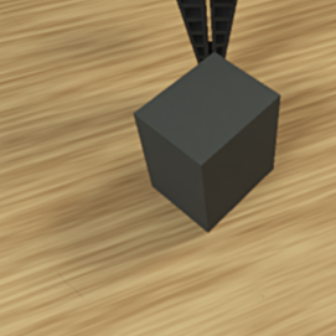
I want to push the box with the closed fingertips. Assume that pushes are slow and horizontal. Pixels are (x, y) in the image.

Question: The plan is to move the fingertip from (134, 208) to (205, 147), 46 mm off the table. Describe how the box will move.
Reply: It slides along with almost no turn.
